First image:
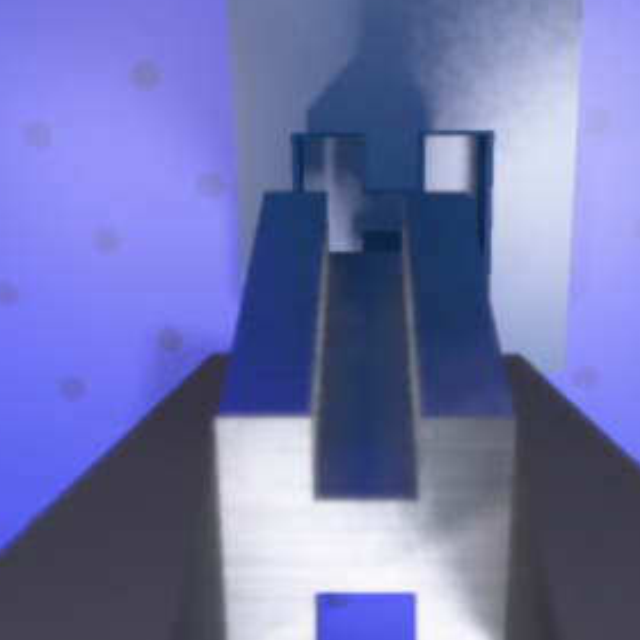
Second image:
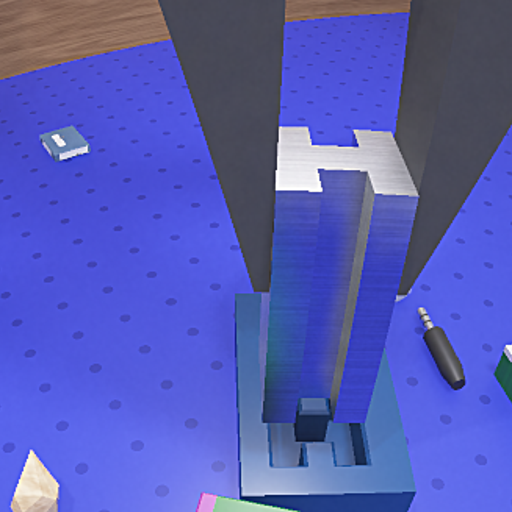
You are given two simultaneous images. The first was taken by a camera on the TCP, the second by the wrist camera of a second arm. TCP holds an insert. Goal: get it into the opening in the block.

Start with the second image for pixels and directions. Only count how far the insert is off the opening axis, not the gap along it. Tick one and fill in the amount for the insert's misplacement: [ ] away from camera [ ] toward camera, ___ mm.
Toward camera, 2.1 mm

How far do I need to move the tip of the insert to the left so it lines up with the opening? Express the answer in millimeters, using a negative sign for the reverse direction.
-3.6

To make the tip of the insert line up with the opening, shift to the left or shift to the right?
Right

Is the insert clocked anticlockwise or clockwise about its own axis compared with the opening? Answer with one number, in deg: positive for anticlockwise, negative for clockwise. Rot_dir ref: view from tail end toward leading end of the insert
-0.9
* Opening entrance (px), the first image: (393, 229)
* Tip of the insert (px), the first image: (365, 286)
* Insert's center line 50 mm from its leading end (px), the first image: (365, 460)
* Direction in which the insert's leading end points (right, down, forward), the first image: [0.00, -0.46, 0.89]
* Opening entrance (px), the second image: (316, 425)
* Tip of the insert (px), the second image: (309, 384)
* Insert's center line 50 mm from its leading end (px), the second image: (330, 228)
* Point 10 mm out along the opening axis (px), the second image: (320, 403)
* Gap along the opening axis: 19.7 mm
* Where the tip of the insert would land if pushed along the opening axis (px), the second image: (303, 429)
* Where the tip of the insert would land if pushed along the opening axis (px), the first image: (365, 238)

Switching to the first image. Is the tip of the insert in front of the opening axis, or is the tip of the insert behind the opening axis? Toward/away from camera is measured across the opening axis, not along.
Behind

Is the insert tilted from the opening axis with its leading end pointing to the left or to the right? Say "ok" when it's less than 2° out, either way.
ok
